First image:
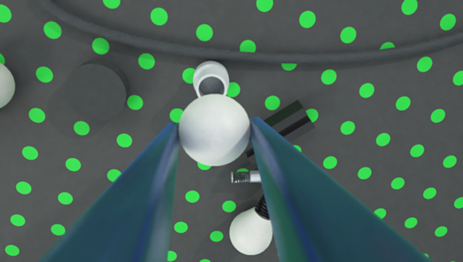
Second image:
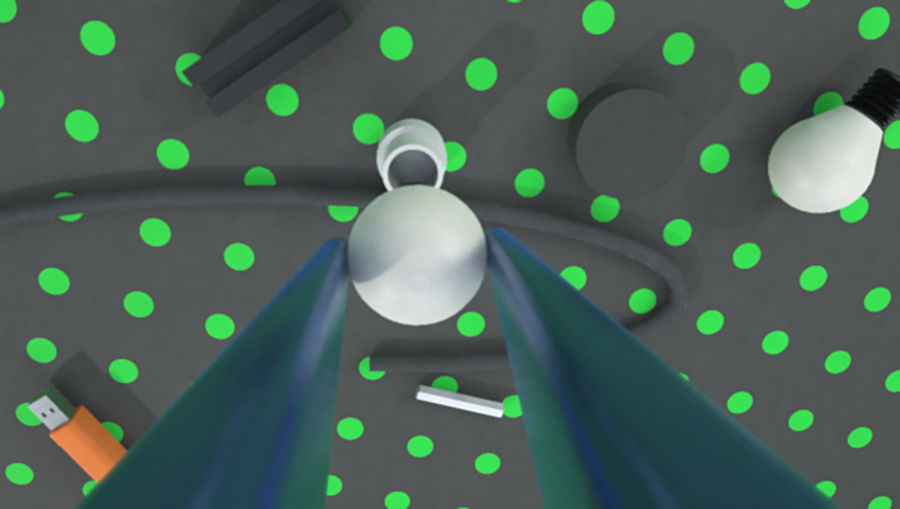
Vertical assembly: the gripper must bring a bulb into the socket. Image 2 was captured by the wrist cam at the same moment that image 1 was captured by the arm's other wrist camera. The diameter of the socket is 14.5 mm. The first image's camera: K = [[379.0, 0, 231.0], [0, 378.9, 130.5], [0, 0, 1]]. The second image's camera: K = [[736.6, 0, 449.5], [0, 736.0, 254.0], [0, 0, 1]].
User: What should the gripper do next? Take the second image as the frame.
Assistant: It's lined up and straight, so slide it straight in.
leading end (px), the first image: (212, 105)
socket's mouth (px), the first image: (211, 89)
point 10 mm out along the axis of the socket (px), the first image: (211, 94)
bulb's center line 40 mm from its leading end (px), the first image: (215, 138)
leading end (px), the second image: (415, 206)
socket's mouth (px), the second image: (413, 174)
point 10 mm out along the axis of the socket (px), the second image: (413, 184)
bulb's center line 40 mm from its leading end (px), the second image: (418, 271)
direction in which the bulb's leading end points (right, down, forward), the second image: [-0.06, -0.39, 0.92]
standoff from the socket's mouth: 27.7 mm
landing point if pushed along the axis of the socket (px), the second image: (412, 174)
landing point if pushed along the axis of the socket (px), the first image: (211, 88)
